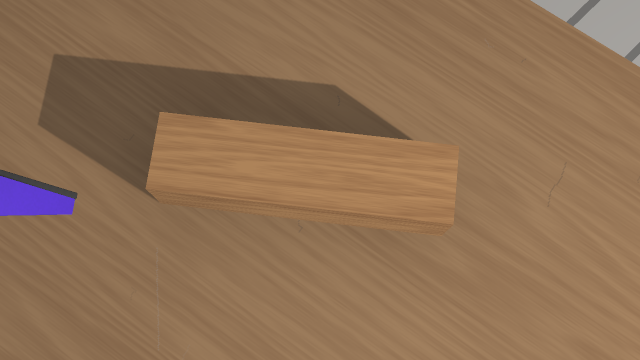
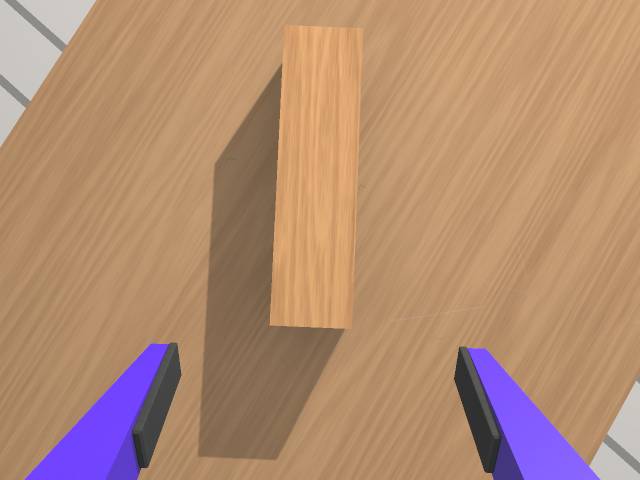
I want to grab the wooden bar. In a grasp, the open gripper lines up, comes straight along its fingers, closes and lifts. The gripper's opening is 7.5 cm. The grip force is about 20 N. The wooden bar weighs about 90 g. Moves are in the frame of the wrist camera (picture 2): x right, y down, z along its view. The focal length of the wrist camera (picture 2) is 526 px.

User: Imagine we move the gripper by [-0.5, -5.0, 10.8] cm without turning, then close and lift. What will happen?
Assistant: It's held firmly, and lifts cleanly.

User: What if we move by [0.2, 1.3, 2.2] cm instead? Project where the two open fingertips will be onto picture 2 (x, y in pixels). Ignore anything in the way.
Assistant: [206, 385] and [446, 388]
